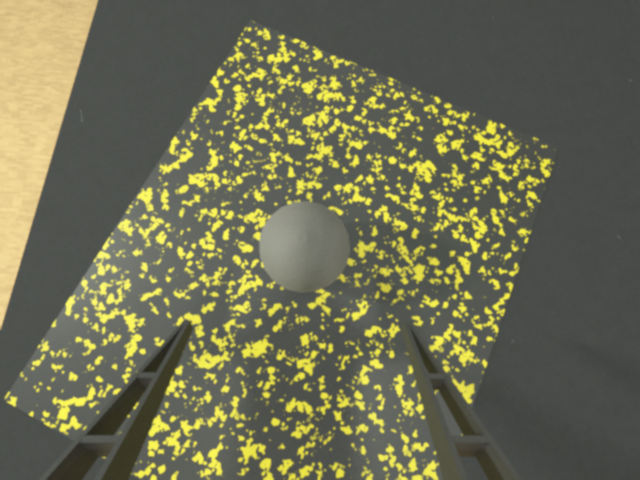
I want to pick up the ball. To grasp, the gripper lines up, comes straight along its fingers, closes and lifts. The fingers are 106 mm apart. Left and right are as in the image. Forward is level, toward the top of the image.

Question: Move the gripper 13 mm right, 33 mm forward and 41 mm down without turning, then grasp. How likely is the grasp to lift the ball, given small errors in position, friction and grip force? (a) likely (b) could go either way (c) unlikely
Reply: b

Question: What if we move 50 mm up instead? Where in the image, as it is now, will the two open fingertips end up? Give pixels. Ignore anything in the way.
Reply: (115, 345) and (453, 346)

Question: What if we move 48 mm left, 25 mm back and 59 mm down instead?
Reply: (160, 350) and (310, 351)

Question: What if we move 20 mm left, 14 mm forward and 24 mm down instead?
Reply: (178, 295) and (354, 295)

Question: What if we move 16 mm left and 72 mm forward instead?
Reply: (175, 189) and (366, 190)
